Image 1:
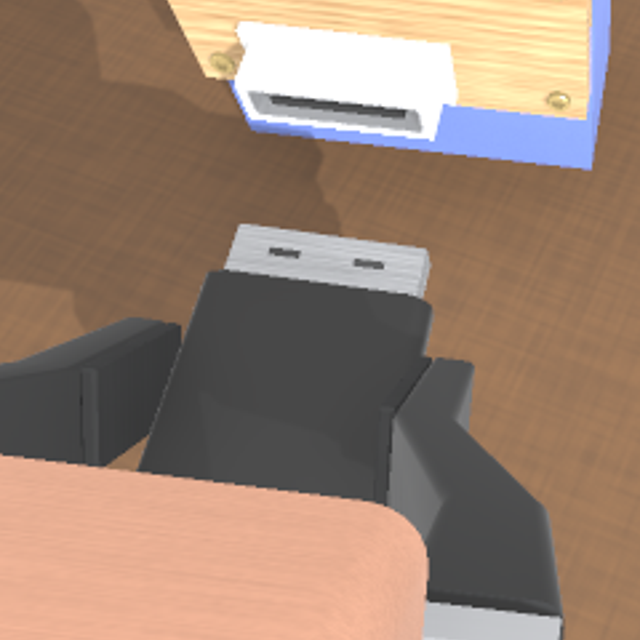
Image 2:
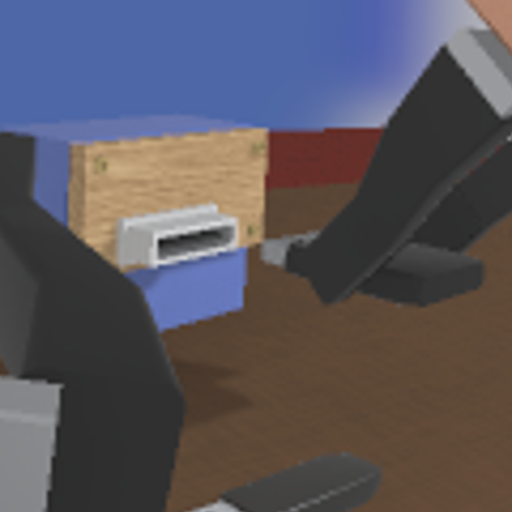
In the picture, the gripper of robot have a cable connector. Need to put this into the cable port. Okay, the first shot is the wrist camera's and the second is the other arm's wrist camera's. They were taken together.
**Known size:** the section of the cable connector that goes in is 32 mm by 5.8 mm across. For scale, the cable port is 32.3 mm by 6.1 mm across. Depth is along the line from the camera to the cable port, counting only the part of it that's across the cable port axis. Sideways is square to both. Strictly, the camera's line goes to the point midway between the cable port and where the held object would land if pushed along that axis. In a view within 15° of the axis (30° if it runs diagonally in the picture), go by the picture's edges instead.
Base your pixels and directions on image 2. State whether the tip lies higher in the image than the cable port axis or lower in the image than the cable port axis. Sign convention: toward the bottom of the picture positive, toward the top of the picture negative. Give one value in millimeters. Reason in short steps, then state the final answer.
Tip at (298, 244), cable port at (196, 241)
Gap along the axis ≈ 32.0 mm
Pushed straight in, it lands at (217, 223)
Its miss has a component of 22.4 px toward the top of the picture
Scale that way ≈ 3.27 px/mm
Offset = 22.4 / 3.27 = 6.9 mm
Final answer: -6.9
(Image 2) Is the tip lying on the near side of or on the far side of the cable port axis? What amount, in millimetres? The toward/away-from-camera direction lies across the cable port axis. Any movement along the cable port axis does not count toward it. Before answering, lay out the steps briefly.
Image 2: tip at (298, 244), cable port at (196, 241)
Image 1: tip at (336, 244), cable port at (336, 112)
Let g be the gap along the axis, d the offset away from image 2's camera, and s the offset downward in image 2
s ≈ -6.9 mm
In image 2 it looks 28.3 mm out along the axis: 0.74 g + 0.68 d + 0.01 s = 28.3
In image 1 it looks 6.4 mm across the axis (right is positive): 1.0 d + 0.09 s = 6.4
Solving: g = 31.9 mm, d = 7.0 mm
Final answer: 7.0 mm to the far side
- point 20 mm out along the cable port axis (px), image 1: (310, 196)
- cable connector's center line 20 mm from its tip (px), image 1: (307, 347)
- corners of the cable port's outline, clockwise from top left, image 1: (247, 91), (417, 110), (422, 131), (257, 113)
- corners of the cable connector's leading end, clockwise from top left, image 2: (262, 240), (332, 229), (330, 247), (260, 260)
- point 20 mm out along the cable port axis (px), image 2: (245, 255)
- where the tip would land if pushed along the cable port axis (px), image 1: (377, 101)
